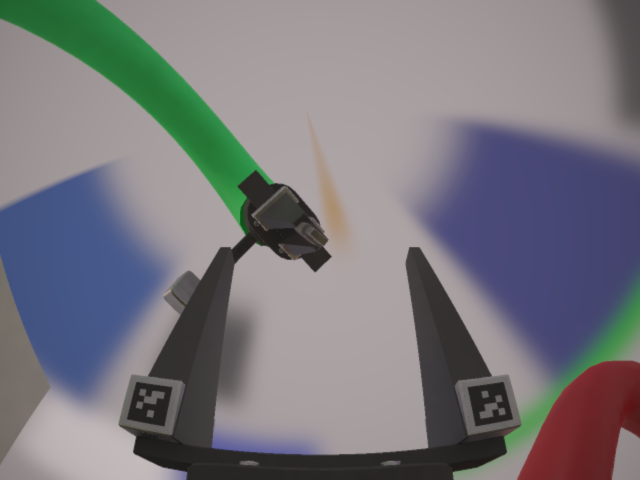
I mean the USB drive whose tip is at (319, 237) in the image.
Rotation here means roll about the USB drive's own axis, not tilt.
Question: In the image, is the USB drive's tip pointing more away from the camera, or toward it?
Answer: Toward
